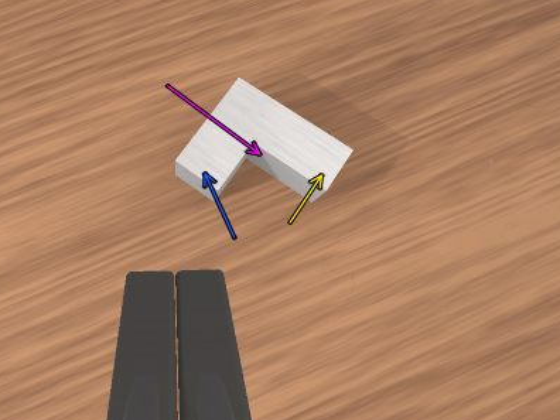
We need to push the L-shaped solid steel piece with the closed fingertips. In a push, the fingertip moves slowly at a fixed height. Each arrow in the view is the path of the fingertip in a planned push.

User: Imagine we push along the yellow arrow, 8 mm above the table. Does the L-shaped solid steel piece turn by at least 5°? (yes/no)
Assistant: yes
